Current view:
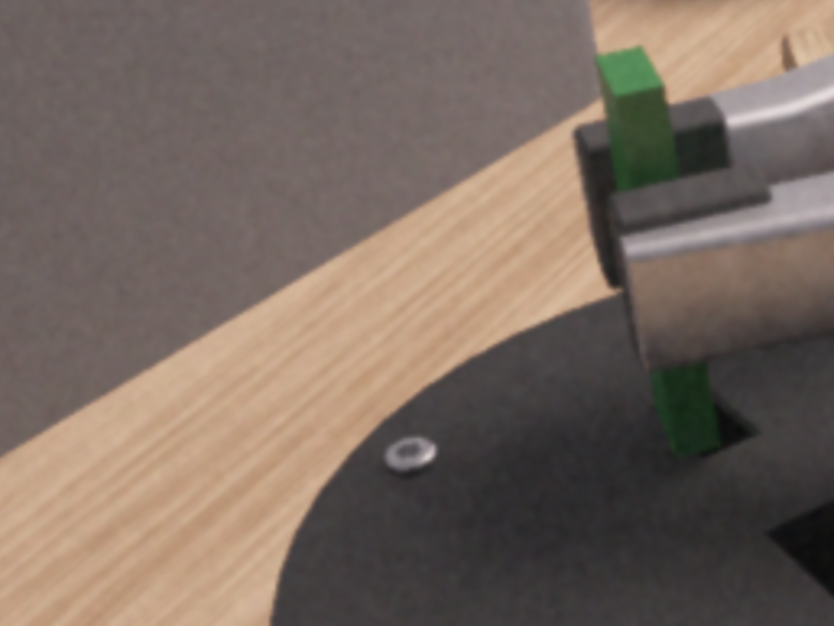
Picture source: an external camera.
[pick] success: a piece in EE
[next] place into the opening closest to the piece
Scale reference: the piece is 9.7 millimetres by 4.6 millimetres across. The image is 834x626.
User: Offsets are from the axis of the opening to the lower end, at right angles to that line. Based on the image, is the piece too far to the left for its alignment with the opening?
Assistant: Yes
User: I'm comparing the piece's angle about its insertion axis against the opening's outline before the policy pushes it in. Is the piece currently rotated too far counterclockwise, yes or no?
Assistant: No.
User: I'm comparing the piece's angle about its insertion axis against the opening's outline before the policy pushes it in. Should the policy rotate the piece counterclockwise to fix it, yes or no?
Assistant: Yes.
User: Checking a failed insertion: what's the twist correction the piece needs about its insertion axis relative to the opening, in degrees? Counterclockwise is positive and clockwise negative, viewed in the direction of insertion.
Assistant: 16°
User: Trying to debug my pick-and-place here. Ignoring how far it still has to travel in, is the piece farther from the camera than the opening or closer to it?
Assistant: Closer
